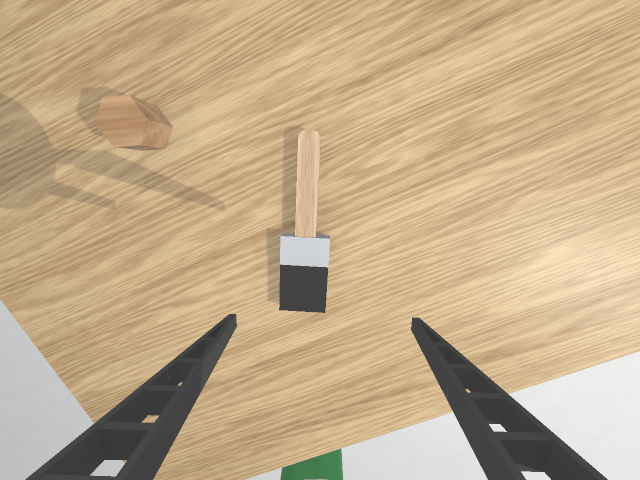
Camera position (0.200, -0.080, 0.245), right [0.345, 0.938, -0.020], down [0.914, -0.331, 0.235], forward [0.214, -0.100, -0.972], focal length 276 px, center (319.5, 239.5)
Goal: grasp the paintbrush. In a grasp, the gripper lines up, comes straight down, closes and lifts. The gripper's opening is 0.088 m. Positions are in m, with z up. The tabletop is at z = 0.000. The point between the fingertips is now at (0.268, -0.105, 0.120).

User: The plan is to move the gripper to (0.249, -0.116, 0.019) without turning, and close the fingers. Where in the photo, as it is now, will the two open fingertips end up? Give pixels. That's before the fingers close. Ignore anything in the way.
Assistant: (253, 243) and (357, 245)

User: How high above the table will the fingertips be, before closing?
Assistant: 0.019 m

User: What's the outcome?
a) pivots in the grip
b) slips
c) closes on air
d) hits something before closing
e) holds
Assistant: c

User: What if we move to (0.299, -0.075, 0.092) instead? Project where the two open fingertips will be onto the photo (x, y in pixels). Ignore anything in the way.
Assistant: (315, 325) and (459, 328)

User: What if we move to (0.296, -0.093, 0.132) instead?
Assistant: (275, 375) and (459, 379)
